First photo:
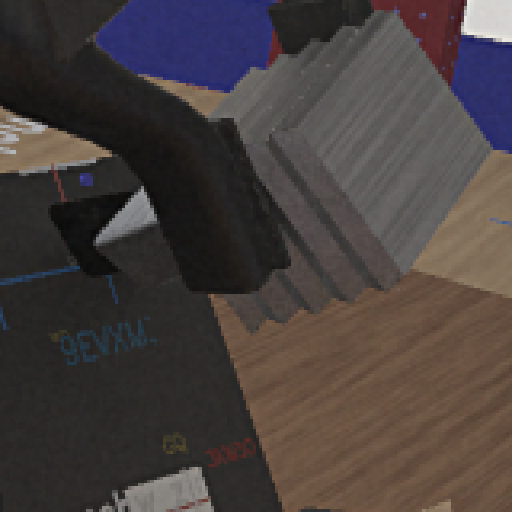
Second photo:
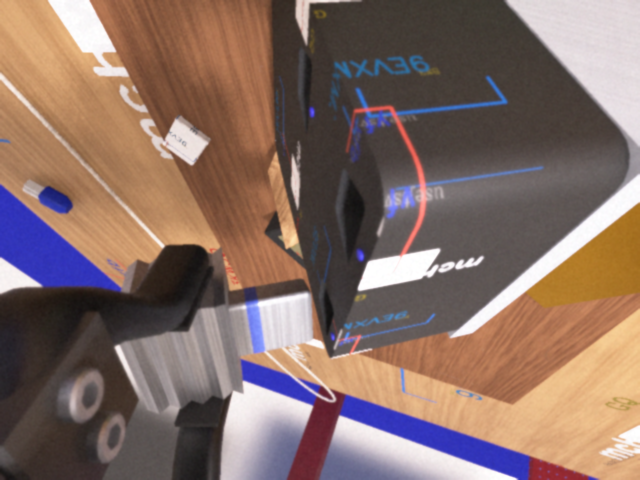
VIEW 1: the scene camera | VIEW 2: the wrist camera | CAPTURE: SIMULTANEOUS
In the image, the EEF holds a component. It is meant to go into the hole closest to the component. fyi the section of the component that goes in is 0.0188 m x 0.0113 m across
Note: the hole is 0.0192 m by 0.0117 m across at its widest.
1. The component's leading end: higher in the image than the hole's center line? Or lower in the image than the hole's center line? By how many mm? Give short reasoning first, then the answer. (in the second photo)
Tip at (307, 305), hole at (325, 306)
Gap along the axis ≈ 4.3 mm
Pushed straight in, it lands at (322, 302)
Its miss has a component of 4.0 px up in the image
Scale that way ≈ 3.6 px/mm
Offset = 4.0 / 3.6 = 1.1 mm
=> Higher, 1.1 mm
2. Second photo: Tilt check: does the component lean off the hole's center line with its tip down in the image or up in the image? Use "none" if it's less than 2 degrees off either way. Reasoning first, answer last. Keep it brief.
Tip at (307, 305)
30 mm back along its center line: (199, 326)
If it were straight, that would be at (199, 326)
The difference has a component of 0.8 px up in the image
At about 3.77 px/mm, that's 0.8 / 3.77 = 0.2 mm
Its back end leans asin(0.2 / 30) = 0° that way
=> none
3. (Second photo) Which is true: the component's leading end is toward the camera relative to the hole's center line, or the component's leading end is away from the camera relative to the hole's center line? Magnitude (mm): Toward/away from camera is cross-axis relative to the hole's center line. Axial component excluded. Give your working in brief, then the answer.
The second photo: tip at (307, 305), hole at (325, 306)
The first photo: tip at (143, 239), hole at (104, 235)
Let g be the gap along the axis, d the offset away from the second photo's camera, and s the offset downward in the second photo
s ≈ -1.1 mm
In the second photo it looks 4.8 mm out along the axis: 0.98 g + 0.17 d = 4.8
In the first photo it looks 2.7 mm across the axis (down is positive): 0.48 d - 0.88 s = 2.7
Solving: g = 4.3 mm, d = 3.6 mm
=> Away, 3.6 mm
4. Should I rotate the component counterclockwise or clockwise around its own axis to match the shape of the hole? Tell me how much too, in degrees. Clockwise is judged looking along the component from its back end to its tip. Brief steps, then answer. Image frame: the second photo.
Across its tip, its midline runs from (306, 281) to (309, 327)
Matched to the hole, that would run from (309, 292) to (306, 316)
So it's rolled about 26° counterclockwise
=> Clockwise, 26 degrees
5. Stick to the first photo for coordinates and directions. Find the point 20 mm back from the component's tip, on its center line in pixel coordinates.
(246, 198)
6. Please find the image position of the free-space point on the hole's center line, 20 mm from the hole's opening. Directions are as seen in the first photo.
(204, 193)
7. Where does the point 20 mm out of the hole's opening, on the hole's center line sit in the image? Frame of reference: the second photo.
(252, 320)
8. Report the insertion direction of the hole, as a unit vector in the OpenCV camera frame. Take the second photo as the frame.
[0.97, -0.16, 0.19]
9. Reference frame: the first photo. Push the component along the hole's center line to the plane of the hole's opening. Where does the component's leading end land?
(122, 247)
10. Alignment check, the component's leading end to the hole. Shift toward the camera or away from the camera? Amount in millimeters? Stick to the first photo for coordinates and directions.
Toward, 2.6 mm
